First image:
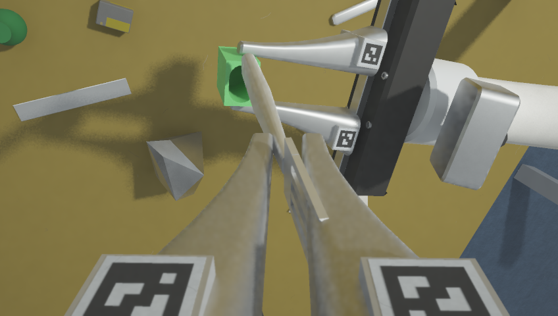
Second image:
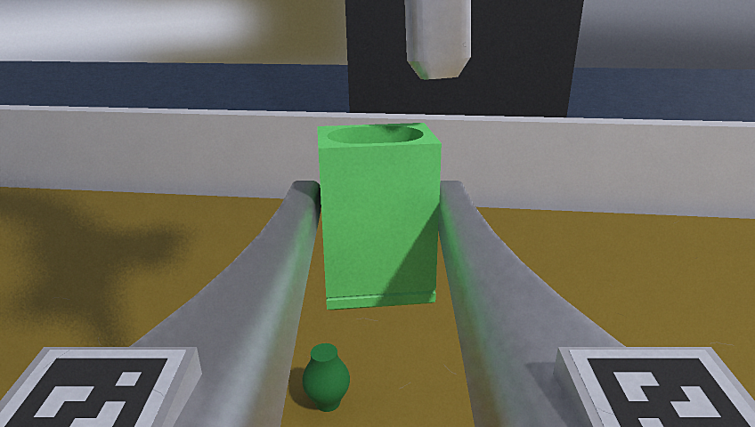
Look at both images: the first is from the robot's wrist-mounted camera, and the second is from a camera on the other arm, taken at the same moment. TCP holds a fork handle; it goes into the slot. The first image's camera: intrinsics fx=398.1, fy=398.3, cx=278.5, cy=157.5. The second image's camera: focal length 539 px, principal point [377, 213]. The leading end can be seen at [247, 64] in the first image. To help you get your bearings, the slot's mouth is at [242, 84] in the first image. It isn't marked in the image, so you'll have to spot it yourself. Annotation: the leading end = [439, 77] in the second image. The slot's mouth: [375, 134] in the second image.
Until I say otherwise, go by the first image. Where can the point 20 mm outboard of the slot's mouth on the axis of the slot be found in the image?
[248, 95]
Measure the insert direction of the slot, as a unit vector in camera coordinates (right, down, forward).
[-0.24, -0.44, 0.86]
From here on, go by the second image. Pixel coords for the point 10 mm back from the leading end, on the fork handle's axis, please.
[438, 29]
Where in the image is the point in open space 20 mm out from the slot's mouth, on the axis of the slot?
[374, 42]
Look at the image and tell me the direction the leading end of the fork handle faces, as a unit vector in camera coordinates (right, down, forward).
[0.06, 0.94, 0.33]
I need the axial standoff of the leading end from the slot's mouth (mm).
12
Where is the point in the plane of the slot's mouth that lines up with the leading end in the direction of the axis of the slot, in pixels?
[437, 132]
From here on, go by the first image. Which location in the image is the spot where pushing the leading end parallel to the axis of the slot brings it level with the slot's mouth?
[244, 59]
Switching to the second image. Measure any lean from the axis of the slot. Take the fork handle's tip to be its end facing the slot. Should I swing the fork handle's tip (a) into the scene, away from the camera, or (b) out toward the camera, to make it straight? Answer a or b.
a
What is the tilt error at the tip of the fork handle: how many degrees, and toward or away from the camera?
3° toward the camera
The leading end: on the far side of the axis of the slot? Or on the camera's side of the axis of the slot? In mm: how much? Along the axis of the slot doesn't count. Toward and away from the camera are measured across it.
2 mm to the far side
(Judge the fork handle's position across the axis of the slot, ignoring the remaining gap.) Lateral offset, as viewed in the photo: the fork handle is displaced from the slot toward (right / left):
Right
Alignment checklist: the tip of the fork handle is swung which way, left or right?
right
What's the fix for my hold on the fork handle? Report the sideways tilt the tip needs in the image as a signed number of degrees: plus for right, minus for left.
-3°
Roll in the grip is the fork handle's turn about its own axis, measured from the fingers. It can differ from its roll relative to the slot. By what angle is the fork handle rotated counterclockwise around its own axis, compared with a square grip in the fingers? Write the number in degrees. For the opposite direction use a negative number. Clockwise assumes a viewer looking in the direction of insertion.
0
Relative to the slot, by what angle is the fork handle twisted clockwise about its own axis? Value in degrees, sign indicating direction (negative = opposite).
-7
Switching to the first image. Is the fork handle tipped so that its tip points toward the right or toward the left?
Its tip points toward the right.
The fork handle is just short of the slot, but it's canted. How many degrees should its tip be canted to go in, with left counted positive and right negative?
+4°
